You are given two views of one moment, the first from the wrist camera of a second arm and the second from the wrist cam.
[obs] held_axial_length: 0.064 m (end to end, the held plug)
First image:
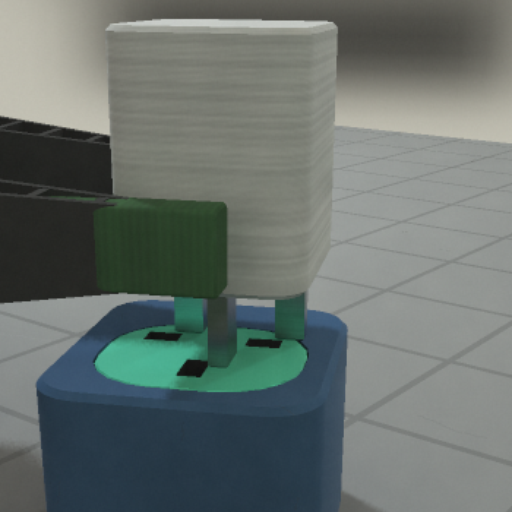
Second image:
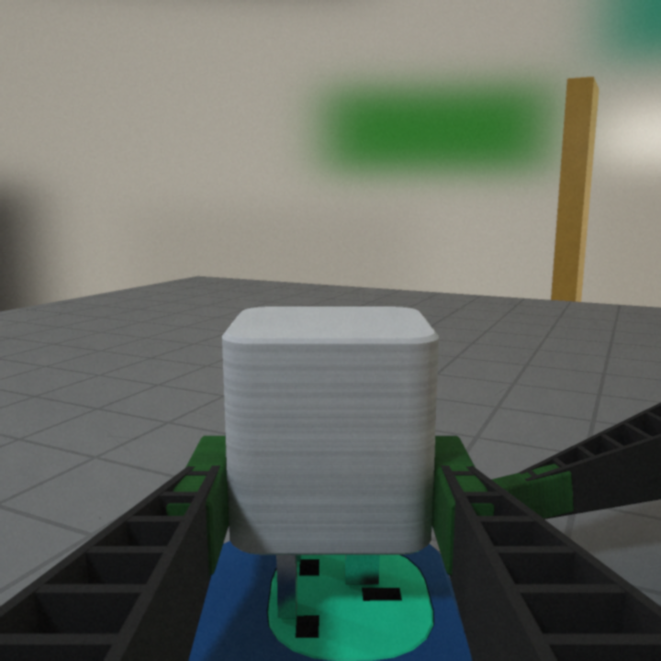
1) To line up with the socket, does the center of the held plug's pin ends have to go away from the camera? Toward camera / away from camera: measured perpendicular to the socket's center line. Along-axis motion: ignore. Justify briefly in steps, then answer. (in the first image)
The first image: lower end at [230, 348], socket at [202, 355]
The second image: lower end at [330, 581], socket at [349, 594]
Let g be the gap along the axis, d the offset away from the first image's camera, and s the offset to the right in the first image
s ≈ 5.8 mm
In the first image it looks 1.2 mm out along the axis: 0.94 g + 0.35 d - 0.01 s = 1.2
In the second image it looks -4.6 mm across the axis (right is positive): -0.96 d - 0.27 s = -4.6
Solving: g = 0.2 mm, d = 3.2 mm
Answer: No
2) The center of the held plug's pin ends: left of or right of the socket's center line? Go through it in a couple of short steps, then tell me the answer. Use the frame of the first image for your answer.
Lower end at [230, 348], socket at [202, 355]
Gap along the axis ≈ 0.1 mm
Pushed straight in, it lands at [230, 349]
Its miss has a component of 28.3 px right
Scale that way ≈ 4.86 px/mm
Offset = 28.3 / 4.86 = 5.8 mm
Answer: Right
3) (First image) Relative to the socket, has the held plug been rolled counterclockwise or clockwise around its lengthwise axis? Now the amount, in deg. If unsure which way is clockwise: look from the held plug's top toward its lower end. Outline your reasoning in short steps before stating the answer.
Across its lower end, its midline runs from [165, 343] to [298, 353]
Matched to the socket, that would run from [164, 344] to [298, 353]
So it's rolled about 1° clockwise
Answer: 1 deg clockwise
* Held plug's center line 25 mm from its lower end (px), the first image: [230, 230]
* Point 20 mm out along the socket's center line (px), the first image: [201, 259]
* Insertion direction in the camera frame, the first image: [-0.01, 0.93, 0.36]
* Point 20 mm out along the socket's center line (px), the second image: [349, 515]
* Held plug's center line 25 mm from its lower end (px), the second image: [330, 484]
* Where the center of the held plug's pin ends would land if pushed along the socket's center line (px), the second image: [330, 581]
